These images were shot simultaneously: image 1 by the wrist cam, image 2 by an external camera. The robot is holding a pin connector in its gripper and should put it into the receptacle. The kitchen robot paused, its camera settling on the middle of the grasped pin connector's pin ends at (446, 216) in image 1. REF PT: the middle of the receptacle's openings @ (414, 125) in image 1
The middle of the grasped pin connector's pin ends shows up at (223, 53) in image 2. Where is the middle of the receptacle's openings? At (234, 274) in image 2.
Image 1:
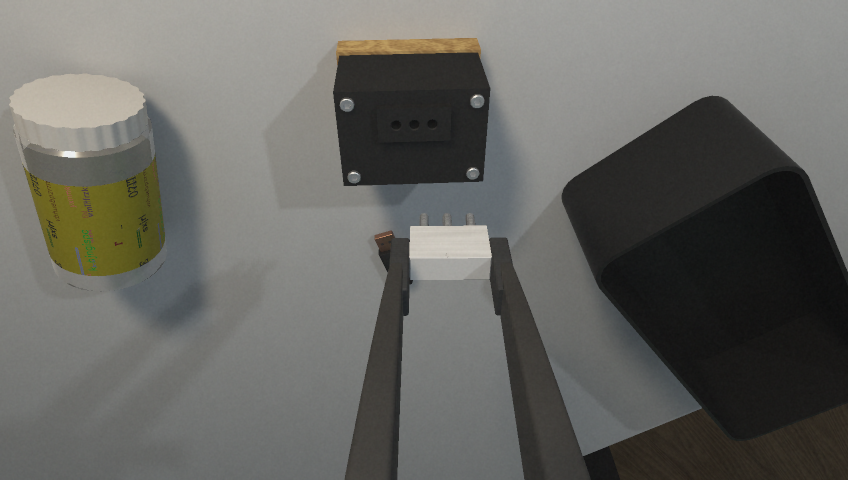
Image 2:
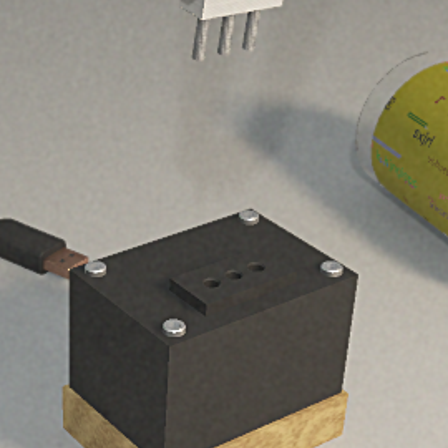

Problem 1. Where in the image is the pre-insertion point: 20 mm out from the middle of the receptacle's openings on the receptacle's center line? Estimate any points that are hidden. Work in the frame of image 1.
(416, 148)
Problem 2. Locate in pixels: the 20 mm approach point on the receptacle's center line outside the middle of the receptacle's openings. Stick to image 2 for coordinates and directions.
(239, 211)
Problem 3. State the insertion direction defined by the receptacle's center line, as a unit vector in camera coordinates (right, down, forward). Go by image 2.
[-0.01, 0.82, 0.57]
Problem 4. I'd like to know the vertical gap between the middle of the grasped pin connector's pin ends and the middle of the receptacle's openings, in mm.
66.4 mm
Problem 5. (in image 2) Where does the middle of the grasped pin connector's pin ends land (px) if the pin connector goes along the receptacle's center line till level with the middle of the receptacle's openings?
(207, 282)
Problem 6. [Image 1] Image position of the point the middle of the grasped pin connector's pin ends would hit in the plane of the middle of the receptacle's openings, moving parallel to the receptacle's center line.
(433, 126)
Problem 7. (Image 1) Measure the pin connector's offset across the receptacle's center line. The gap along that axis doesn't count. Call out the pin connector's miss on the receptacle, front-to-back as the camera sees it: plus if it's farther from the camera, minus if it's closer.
+1.8 mm
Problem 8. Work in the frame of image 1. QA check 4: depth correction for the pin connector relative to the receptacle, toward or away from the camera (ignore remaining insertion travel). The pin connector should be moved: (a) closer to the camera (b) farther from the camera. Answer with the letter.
a
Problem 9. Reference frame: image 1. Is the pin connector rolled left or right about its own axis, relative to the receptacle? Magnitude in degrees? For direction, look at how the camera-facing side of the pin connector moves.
0.0 deg
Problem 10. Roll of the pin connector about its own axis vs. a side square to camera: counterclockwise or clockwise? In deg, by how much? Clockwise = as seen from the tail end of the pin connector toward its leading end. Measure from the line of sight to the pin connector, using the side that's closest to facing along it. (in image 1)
clockwise, 4.2 deg
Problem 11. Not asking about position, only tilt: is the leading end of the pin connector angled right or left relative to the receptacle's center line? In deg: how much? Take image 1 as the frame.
right, 2.6 deg
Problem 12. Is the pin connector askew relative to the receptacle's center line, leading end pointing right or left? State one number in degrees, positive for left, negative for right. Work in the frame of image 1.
-2.6
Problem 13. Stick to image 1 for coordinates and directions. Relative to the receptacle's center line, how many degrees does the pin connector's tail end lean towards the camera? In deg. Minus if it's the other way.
+4.4
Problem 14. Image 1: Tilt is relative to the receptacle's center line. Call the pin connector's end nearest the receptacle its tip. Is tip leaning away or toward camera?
away
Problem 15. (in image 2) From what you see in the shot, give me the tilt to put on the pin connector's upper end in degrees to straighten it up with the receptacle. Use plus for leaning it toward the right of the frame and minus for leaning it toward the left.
-5.0°
